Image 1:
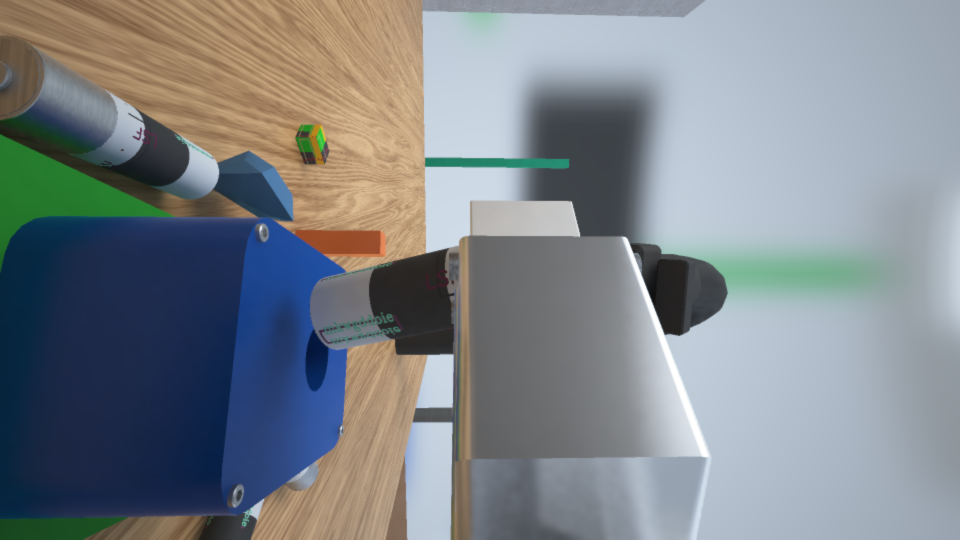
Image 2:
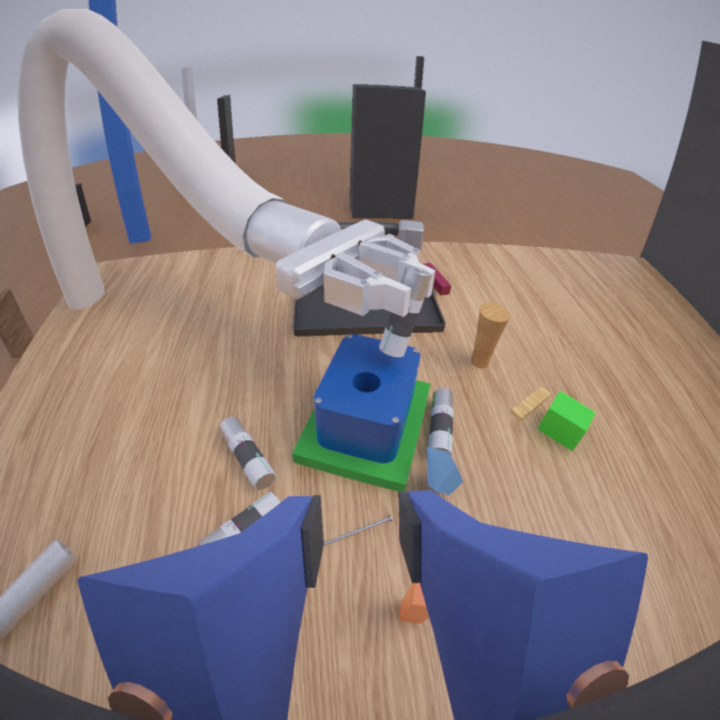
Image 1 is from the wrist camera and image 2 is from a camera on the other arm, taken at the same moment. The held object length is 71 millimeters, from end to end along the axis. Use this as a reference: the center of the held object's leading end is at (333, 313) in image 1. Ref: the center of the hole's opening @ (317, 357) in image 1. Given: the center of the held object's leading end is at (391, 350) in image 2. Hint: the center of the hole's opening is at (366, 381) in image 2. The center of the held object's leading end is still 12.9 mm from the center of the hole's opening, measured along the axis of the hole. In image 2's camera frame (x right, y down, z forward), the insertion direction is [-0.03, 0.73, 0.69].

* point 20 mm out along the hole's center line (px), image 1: (376, 357)
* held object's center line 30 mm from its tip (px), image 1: (429, 292)
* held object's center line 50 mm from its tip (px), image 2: (411, 294)
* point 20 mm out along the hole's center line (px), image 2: (367, 363)
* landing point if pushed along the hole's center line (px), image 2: (390, 362)
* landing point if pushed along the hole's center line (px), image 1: (287, 313)

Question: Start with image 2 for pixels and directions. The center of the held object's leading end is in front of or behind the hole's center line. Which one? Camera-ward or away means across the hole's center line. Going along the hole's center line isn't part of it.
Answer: behind

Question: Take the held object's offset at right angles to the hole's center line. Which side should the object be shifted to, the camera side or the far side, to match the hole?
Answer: The camera side, 24.9 mm.

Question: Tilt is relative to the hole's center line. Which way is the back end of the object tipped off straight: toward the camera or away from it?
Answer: The back end is tipped away from the camera.

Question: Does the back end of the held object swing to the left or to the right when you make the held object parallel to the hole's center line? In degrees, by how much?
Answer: left, 12 degrees

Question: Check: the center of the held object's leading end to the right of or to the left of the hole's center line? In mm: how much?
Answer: right, 17.6 mm

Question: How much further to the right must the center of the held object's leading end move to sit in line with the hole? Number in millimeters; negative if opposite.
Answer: -17.6

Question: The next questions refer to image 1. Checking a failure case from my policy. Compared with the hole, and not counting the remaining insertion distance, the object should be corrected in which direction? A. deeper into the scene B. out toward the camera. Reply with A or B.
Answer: A
